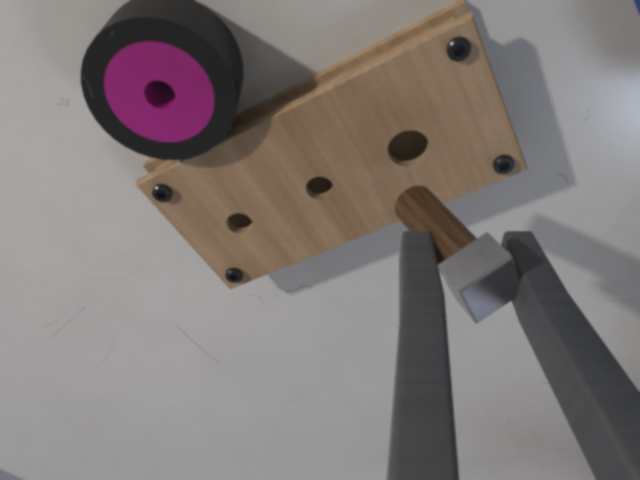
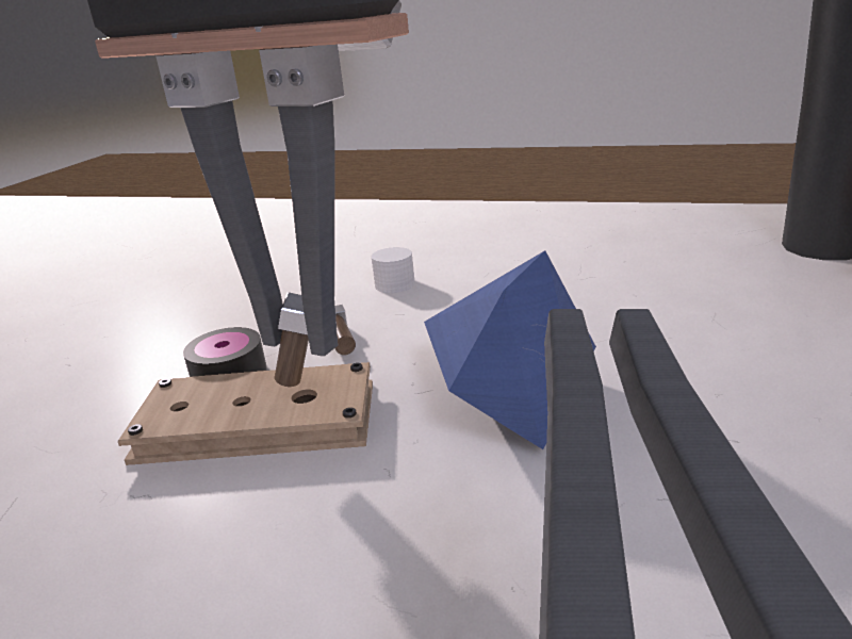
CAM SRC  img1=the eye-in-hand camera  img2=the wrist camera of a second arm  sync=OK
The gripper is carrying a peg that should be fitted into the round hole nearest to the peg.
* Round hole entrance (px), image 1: [408, 148]
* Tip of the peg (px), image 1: [413, 203]
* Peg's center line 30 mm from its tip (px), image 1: [476, 273]
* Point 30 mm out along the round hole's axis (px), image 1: [424, 218]
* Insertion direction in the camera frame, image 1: [0.00, -0.64, 0.76]
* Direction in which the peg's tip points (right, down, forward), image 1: [-0.34, -0.55, 0.76]
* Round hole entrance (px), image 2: [304, 396]
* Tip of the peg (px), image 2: [287, 378]
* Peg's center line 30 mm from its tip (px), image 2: [298, 317]
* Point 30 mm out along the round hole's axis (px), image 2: [292, 333]
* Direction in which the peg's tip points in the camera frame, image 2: [-0.25, 0.82, 0.51]
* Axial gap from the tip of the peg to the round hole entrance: 13.6 mm
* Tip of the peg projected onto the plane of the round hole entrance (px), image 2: [293, 406]
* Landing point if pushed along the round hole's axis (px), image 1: [407, 174]
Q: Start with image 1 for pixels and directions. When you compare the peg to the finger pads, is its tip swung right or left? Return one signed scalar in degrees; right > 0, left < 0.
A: -20
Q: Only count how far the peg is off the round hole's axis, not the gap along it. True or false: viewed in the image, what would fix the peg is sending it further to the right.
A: True
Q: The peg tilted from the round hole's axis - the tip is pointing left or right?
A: Left
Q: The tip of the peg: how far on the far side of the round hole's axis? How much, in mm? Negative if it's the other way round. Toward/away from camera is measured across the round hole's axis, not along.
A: 7.9
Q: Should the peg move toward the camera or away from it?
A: toward
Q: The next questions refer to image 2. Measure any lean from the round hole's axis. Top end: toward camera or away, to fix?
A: away
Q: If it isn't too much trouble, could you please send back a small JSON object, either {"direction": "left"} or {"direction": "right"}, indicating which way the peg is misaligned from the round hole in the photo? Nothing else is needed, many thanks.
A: {"direction": "left"}
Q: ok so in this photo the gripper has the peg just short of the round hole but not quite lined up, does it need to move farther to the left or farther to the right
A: farther to the right
